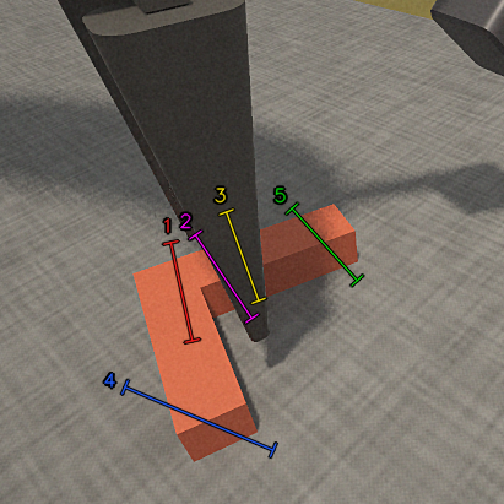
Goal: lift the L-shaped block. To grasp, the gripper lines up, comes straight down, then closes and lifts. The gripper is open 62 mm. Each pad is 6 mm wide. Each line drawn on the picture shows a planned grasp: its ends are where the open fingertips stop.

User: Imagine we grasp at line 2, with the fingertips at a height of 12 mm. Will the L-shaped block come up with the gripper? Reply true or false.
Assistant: true
